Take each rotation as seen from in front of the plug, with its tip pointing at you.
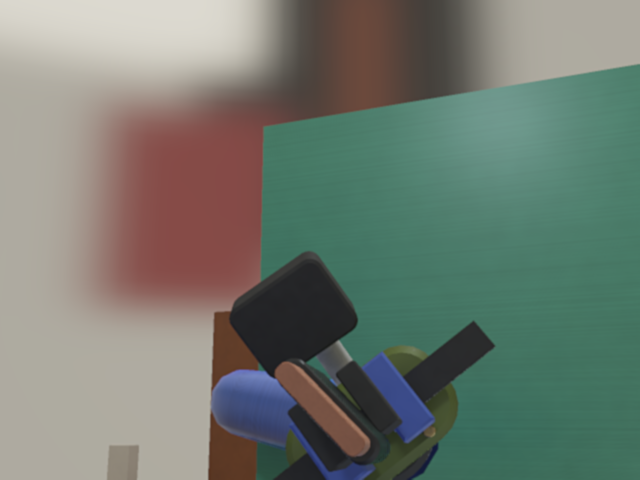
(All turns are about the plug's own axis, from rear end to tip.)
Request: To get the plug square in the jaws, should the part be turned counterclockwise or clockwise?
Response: clockwise

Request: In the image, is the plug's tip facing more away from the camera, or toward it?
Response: toward
